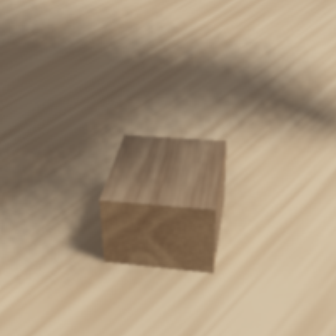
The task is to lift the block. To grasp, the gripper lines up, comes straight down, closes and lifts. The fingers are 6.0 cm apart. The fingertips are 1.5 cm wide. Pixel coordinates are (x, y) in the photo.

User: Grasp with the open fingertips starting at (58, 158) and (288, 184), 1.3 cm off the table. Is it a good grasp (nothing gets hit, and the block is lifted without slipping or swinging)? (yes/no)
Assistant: yes
